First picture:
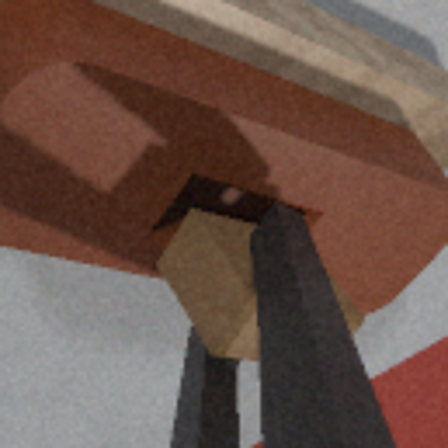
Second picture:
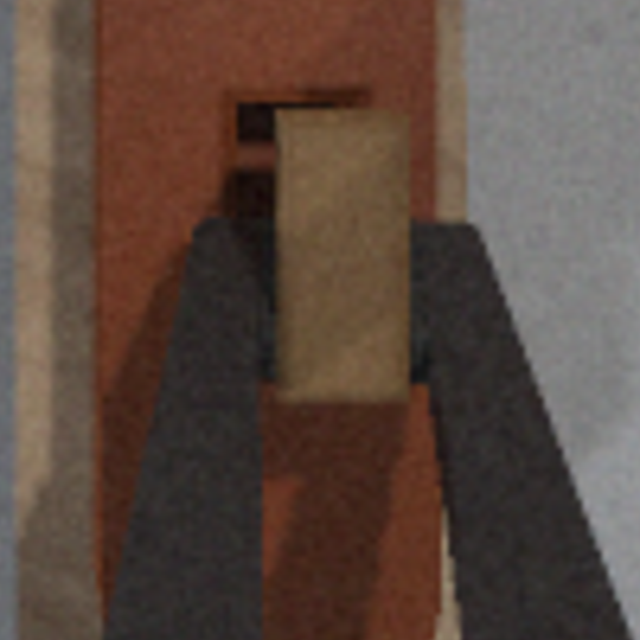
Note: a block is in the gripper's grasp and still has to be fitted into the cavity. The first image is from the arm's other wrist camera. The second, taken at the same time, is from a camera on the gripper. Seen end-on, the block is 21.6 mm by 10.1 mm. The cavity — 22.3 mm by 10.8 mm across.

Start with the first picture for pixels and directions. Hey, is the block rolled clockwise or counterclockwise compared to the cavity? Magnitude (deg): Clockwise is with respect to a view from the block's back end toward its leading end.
1 deg clockwise
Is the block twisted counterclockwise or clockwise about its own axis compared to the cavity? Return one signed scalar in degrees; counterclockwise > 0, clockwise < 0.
-1
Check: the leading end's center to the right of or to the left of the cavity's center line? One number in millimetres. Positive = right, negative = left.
-2.2
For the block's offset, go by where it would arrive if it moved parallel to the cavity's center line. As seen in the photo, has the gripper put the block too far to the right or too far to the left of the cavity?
It has put it too far to the left.
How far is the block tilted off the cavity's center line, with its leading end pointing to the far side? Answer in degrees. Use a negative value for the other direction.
3
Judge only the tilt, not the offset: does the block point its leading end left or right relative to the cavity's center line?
left
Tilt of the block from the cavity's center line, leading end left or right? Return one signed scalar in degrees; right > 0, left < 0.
-8
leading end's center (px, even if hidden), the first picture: [228, 245]
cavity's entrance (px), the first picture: [236, 227]
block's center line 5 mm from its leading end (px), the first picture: [243, 266]
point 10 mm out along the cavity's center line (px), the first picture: [259, 276]
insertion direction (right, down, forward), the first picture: [-0.32, -0.67, 0.67]
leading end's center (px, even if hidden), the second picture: [331, 231]
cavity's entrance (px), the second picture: [298, 228]
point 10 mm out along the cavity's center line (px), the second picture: [319, 247]
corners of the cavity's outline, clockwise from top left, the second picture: [237, 104], [357, 102], [358, 352], [238, 357]
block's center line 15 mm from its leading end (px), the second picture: [341, 250]
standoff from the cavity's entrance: 1.2 mm
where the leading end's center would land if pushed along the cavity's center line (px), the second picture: [328, 229]
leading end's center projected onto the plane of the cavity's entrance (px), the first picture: [225, 239]
